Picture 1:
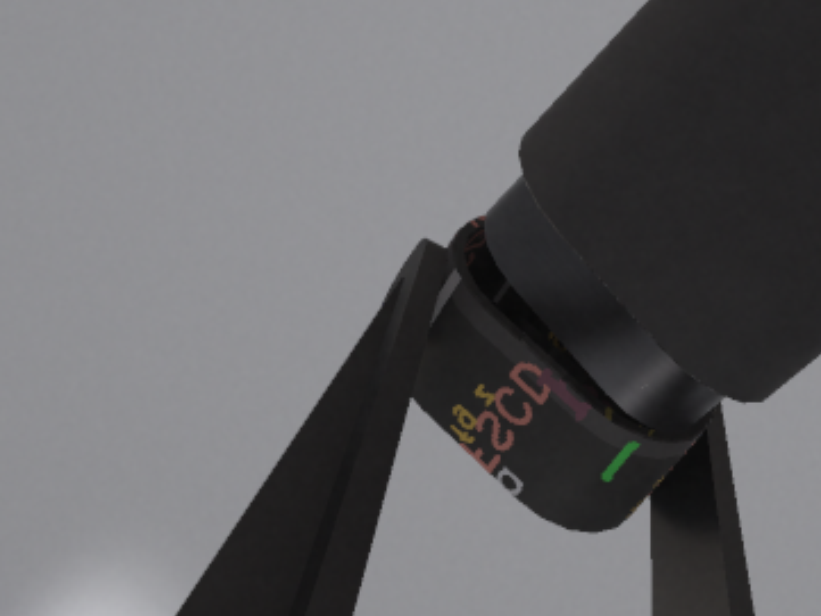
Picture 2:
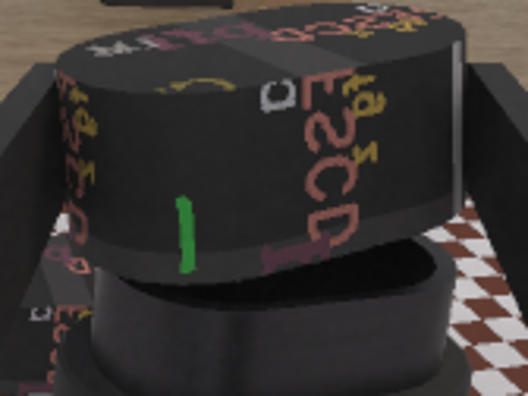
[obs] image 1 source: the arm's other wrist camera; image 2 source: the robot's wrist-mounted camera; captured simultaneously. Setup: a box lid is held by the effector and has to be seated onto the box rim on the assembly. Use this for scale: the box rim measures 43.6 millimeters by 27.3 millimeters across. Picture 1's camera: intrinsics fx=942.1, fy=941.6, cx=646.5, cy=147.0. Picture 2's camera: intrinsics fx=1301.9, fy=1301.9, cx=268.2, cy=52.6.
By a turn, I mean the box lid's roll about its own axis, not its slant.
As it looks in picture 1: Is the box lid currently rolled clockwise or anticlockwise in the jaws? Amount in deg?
29° clockwise

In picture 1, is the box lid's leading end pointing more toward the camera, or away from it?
toward

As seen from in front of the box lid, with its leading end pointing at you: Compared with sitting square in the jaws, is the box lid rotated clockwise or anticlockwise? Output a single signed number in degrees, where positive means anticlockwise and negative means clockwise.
-29

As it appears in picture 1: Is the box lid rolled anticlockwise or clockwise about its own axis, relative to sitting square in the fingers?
clockwise
